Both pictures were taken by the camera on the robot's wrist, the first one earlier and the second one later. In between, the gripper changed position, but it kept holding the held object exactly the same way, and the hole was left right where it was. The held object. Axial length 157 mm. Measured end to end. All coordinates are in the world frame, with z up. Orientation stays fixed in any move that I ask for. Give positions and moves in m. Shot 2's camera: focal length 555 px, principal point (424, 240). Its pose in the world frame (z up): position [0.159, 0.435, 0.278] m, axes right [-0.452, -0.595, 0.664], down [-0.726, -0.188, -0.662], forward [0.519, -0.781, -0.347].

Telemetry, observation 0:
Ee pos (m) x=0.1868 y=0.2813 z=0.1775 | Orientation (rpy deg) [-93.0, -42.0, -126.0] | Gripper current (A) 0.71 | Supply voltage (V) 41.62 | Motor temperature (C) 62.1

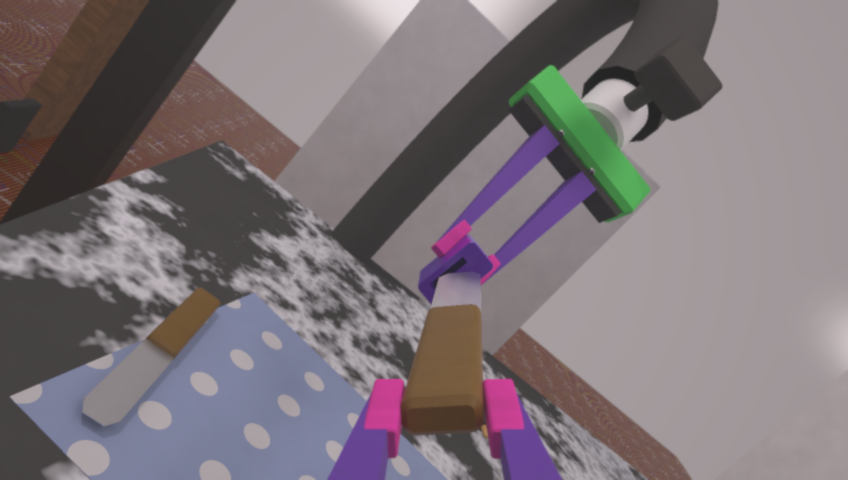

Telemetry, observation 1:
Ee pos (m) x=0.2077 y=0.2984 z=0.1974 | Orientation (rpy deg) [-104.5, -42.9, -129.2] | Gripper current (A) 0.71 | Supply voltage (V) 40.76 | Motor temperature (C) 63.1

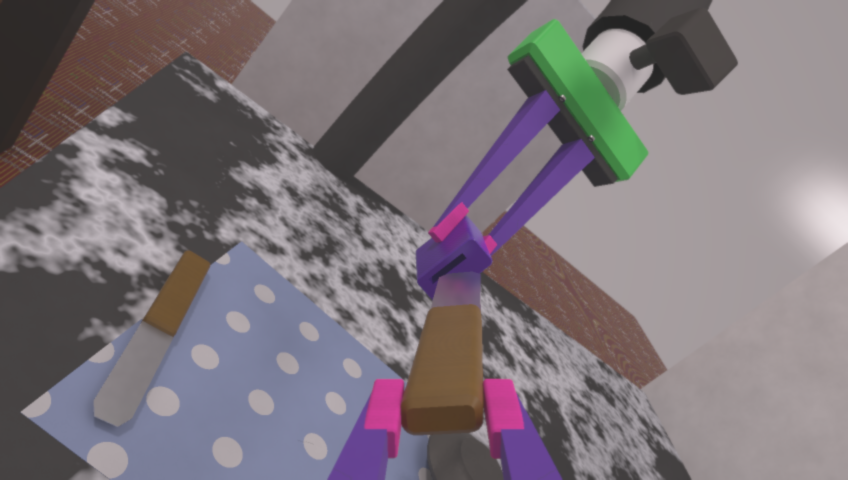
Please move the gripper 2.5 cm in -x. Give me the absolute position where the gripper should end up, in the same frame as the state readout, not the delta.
x=0.1827 y=0.2984 z=0.1974
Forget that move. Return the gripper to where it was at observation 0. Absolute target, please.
x=0.1868 y=0.2813 z=0.1775
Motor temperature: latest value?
63.1 C
